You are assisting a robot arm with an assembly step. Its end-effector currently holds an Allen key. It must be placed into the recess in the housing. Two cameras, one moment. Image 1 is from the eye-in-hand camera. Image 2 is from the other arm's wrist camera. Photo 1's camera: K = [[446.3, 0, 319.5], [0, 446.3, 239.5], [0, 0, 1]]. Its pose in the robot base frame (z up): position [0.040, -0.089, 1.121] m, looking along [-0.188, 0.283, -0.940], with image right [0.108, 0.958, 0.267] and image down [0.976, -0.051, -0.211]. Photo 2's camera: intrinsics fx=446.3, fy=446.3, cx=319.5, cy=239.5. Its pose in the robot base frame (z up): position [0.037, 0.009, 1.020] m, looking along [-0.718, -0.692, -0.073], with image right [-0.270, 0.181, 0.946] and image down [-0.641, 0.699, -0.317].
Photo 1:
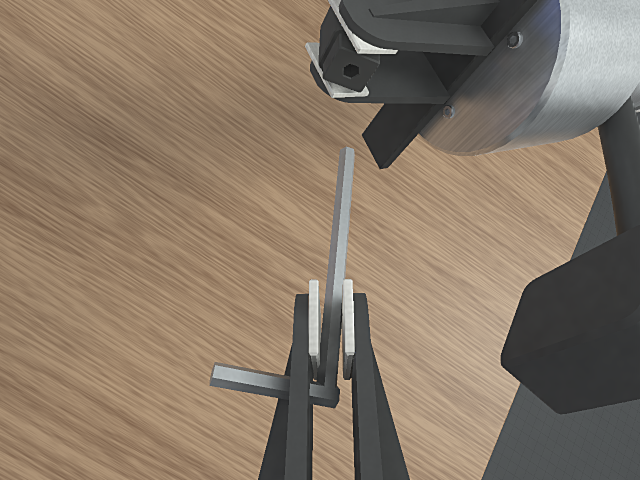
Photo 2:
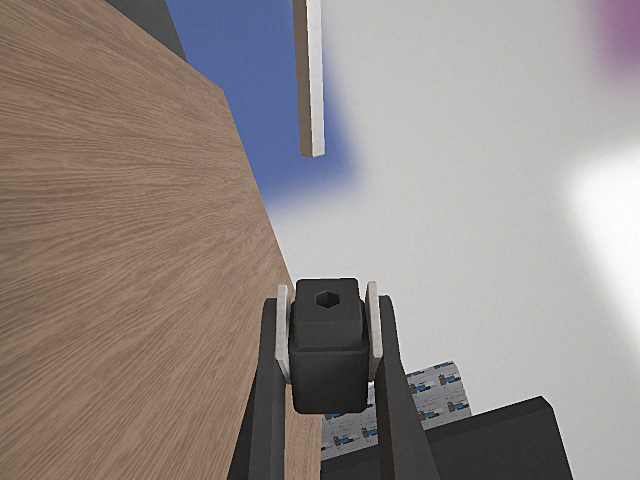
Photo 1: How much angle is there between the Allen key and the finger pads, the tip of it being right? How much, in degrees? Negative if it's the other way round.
5.7
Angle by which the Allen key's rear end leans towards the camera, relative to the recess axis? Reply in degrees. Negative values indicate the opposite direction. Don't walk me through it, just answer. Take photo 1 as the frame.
1.6
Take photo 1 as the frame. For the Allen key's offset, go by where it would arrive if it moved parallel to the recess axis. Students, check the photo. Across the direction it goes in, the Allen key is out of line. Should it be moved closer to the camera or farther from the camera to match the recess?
Closer
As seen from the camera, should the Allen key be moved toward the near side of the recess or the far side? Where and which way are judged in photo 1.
near
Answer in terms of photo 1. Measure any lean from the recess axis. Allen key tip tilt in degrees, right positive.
3.5
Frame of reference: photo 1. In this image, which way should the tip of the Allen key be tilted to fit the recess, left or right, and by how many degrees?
Left, 3.5 degrees
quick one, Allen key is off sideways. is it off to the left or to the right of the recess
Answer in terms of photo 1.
to the left
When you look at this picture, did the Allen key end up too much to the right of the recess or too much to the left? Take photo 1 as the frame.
left
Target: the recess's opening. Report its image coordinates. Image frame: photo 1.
(350, 71)
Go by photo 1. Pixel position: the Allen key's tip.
(347, 151)
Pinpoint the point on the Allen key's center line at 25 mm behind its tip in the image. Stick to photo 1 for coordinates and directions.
(340, 231)
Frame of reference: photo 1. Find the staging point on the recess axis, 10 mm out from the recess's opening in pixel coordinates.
(350, 95)
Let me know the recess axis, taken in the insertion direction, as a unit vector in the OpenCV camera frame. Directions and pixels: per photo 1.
[0.04, -0.87, 0.50]
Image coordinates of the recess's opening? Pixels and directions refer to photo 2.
(327, 298)
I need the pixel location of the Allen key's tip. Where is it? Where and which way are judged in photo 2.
(312, 153)
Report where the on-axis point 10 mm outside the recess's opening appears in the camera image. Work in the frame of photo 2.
(326, 255)
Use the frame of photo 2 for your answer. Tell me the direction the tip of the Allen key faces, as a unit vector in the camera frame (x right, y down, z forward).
[0.03, 0.88, 0.48]
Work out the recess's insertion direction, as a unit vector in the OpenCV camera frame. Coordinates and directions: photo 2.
[0.03, 0.84, 0.54]
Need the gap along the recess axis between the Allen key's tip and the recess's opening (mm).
29
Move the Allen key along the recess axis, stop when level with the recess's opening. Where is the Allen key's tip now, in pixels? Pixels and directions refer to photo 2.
(318, 298)
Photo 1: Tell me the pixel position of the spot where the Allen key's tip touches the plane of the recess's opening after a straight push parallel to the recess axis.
(348, 76)
